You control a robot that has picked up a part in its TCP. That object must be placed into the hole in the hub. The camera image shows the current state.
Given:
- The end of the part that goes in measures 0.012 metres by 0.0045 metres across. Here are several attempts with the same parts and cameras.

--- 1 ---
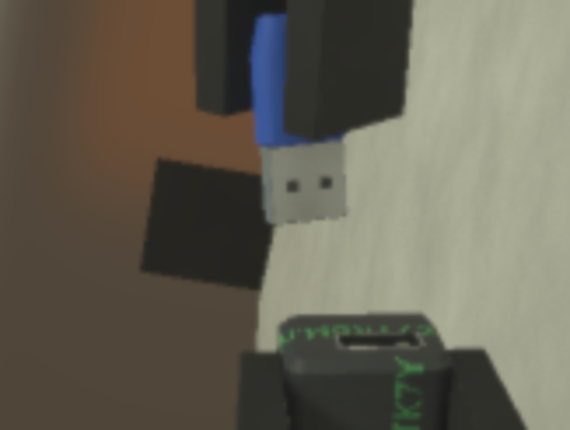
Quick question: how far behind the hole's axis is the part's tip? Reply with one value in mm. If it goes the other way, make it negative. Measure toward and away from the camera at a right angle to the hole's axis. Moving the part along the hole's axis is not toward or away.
3.5

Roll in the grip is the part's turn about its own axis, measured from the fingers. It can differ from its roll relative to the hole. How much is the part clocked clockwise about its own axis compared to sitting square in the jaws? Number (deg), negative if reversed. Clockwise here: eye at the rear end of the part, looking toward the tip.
31

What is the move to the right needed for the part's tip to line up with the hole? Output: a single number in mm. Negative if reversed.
11.9

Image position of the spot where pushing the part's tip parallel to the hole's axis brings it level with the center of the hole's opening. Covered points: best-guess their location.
(304, 329)

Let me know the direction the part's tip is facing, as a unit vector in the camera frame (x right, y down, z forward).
[0.07, 0.99, 0.09]

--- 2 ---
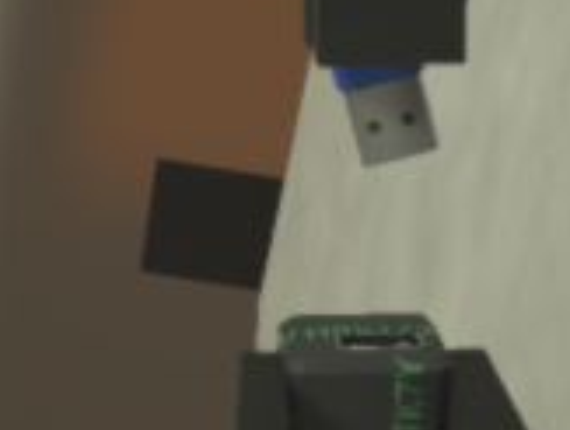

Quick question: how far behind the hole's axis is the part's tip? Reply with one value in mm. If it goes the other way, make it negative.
4.8

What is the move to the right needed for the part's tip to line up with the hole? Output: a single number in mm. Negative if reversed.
-2.2

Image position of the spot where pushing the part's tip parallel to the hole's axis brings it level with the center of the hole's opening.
(394, 328)

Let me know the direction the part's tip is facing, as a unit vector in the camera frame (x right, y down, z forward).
[0.28, 0.95, 0.11]

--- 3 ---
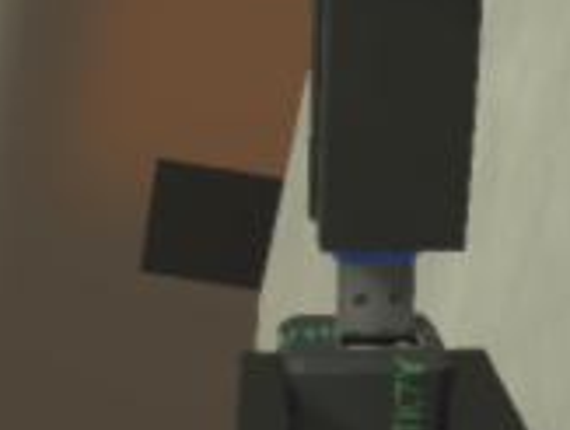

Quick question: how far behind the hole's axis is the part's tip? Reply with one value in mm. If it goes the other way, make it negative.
2.0

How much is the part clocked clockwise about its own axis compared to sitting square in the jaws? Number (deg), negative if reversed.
0

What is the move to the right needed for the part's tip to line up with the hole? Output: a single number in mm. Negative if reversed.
0.9

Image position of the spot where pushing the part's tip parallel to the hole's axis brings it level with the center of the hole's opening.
(374, 335)

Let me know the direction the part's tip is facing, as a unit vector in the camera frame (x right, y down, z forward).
[0.03, 0.97, 0.23]

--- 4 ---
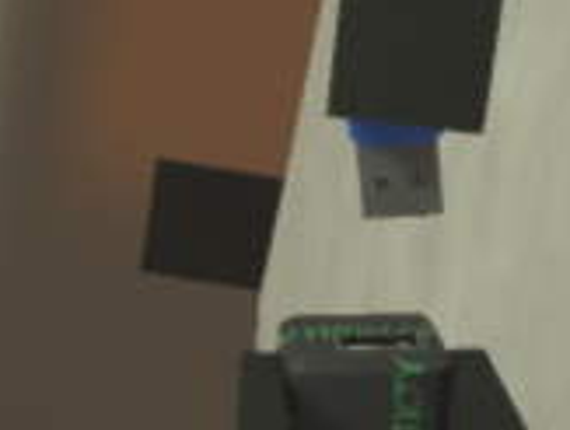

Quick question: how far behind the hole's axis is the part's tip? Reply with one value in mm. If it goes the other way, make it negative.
-2.3

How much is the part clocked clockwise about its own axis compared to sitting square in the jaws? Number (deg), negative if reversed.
5

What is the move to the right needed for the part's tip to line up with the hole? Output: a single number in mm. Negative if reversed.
-2.7

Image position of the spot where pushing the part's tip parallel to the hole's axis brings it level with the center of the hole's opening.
(396, 347)

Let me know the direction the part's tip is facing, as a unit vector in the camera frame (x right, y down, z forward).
[0.14, 0.94, 0.32]

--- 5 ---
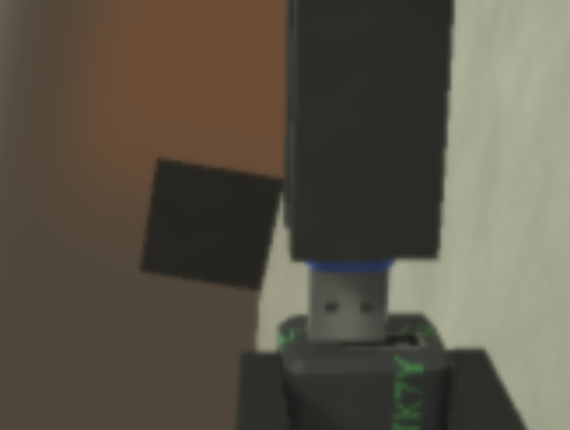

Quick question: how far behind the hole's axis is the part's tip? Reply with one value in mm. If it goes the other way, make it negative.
-0.7

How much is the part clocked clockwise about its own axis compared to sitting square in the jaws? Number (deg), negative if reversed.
0

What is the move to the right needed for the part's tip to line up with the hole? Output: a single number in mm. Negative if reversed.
5.2

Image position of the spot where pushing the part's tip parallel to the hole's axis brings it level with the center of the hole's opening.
(345, 341)

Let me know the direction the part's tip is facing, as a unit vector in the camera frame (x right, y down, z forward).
[-0.01, 0.97, 0.22]

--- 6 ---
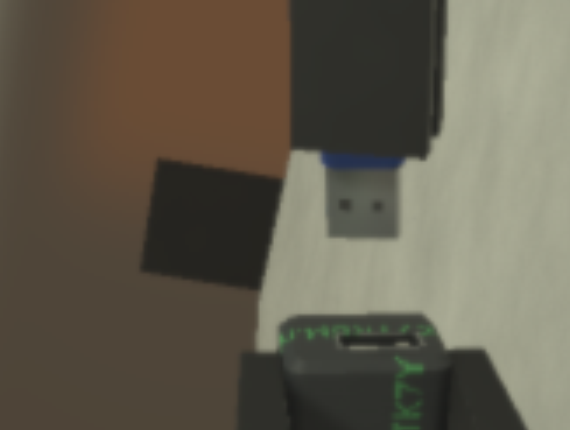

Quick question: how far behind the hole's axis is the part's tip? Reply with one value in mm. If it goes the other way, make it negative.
14.6

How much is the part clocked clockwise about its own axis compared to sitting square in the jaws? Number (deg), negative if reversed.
0

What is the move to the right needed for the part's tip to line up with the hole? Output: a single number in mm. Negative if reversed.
3.1

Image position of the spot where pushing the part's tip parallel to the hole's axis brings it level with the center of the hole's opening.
(362, 304)

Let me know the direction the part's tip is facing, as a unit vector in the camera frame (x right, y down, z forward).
[0.05, 0.98, 0.17]

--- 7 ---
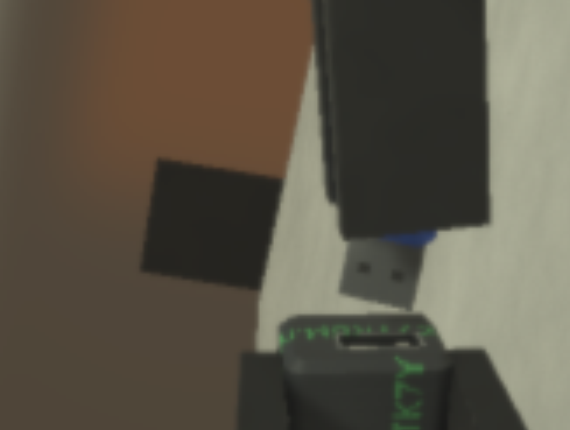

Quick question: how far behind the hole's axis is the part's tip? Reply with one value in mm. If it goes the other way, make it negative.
3.6

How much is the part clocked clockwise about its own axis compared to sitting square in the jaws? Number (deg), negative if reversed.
17

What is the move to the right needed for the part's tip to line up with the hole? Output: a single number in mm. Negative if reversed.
0.8

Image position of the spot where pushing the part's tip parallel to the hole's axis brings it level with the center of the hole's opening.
(375, 330)

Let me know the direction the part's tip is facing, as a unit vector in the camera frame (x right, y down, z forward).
[-0.12, 0.92, 0.38]

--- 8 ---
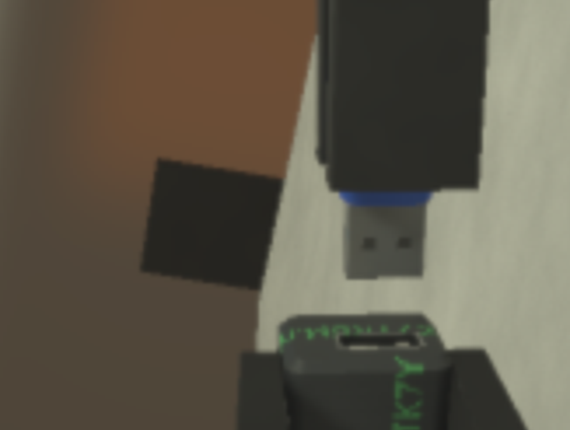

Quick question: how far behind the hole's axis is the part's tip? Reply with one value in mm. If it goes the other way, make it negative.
0.0

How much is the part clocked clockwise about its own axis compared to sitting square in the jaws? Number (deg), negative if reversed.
0

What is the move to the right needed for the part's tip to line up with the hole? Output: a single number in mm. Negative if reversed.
0.0

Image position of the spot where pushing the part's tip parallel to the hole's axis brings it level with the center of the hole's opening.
(379, 340)

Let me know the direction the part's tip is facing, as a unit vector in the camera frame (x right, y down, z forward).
[0.00, 0.98, 0.22]
